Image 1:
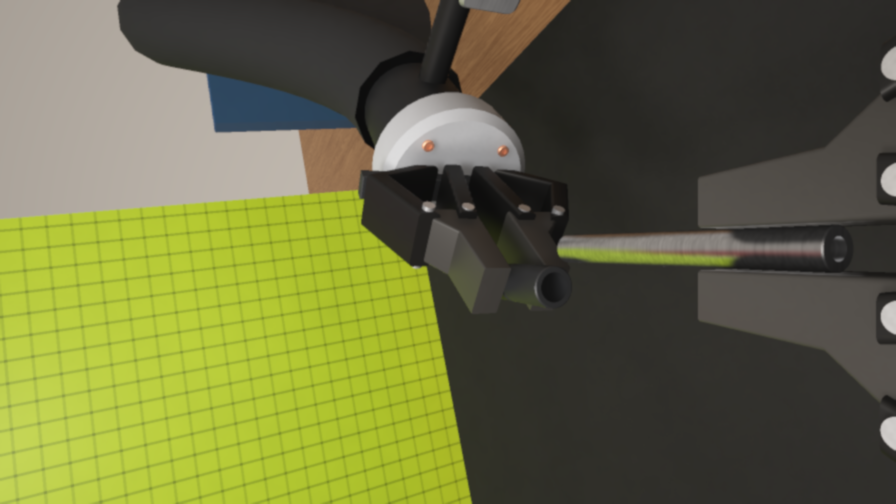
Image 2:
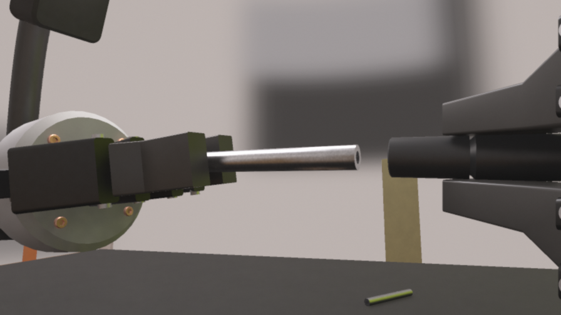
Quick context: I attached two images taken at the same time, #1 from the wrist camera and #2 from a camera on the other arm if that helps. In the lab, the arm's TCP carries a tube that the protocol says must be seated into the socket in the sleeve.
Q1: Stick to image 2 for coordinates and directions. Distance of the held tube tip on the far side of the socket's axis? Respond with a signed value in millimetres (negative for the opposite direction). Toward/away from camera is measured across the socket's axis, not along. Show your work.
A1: Image 2: tip at [357, 157], socket at [390, 157]
Image 1: tip at [569, 248], socket at [554, 287]
Let g be the gap along the axis, d the offset away from image 2's camera, and s the offset downward in image 2
s ≈ 0.0 mm
In image 2 it looks 9.6 mm out along the axis: 0.99 g - 0.15 d = 9.6
In image 1 it looks -11.5 mm across the axis (down is positive): 0.99 d - 0.13 s = -11.5
Solving: g = 7.9 mm, d = -11.6 mm
Final answer: -11.6

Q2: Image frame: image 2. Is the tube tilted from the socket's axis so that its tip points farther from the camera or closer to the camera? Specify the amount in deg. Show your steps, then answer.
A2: Tip at [357, 157]
50 mm back along its center line: [224, 161]
If it were straight, that would be at [224, 157]
The difference has a component of 0.2 px farther from the camera
At about 1.6 px/mm, that's 0.2 / 1.6 = 0.1 mm
Its tail end leans asin(0.1 / 50) = 0° that way
Final answer: 0°

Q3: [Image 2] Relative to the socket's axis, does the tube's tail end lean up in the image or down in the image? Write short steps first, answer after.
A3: Tip at [357, 157]
50 mm back along its center line: [224, 161]
If it were straight, that would be at [224, 157]
The difference has a component of 4.2 px down in the image
At about 2.67 px/mm, that's 4.2 / 2.67 = 1.6 mm
Its tail end leans asin(1.6 / 50) = 2° that way, so its tip points up in the image
Final answer: down
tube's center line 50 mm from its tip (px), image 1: [714, 248]
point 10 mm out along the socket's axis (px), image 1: [573, 289]
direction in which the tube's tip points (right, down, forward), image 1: [-0.38, -0.01, 0.93]
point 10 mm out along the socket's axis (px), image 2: [360, 157]
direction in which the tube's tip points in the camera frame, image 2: [0.89, -0.03, -0.45]
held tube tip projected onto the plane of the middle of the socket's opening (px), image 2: [384, 157]
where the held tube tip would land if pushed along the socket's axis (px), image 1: [554, 248]
